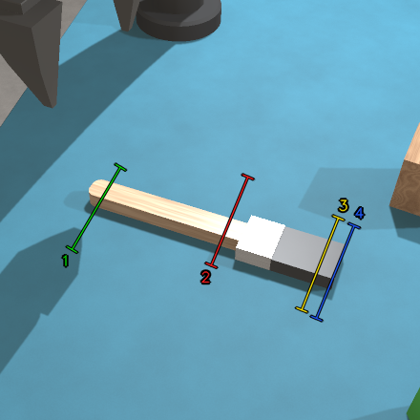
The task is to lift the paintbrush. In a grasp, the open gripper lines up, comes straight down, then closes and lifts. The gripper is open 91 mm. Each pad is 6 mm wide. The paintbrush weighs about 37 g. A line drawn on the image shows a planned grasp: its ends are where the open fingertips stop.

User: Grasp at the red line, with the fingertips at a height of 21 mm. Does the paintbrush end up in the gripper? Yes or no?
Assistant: No
